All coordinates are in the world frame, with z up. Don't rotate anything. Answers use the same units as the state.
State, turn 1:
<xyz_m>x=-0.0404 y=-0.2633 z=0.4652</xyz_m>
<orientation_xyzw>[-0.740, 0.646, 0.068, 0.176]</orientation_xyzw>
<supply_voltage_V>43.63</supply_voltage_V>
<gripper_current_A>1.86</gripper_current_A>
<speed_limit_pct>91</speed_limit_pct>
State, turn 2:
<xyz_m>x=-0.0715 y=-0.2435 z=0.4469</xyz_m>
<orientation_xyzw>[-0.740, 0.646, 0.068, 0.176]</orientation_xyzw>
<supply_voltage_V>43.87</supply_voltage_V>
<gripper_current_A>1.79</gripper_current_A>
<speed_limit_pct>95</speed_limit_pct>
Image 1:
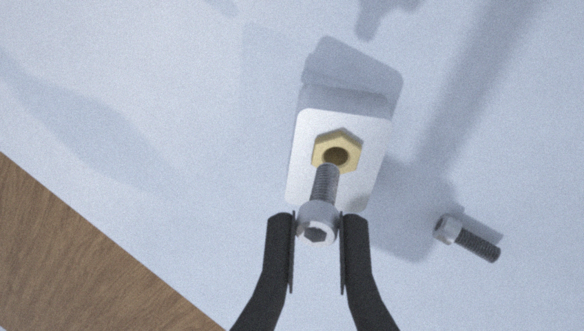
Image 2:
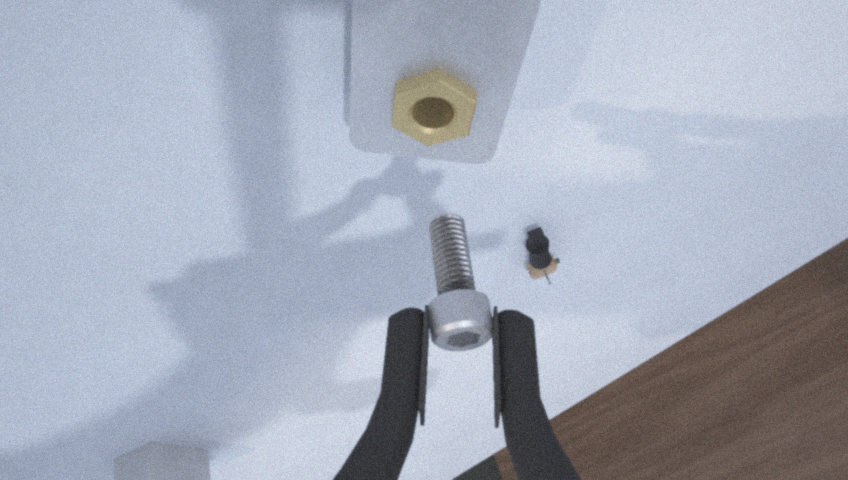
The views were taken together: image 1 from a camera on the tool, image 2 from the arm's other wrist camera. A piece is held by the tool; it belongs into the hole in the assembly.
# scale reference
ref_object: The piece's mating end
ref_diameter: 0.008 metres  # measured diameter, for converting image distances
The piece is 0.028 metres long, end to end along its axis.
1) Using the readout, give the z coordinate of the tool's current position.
0.4469 m
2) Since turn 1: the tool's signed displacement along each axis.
x=-0.0311 y=0.0198 z=-0.0183
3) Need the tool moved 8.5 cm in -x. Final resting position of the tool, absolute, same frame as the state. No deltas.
x=-0.1565 y=-0.2435 z=0.4469
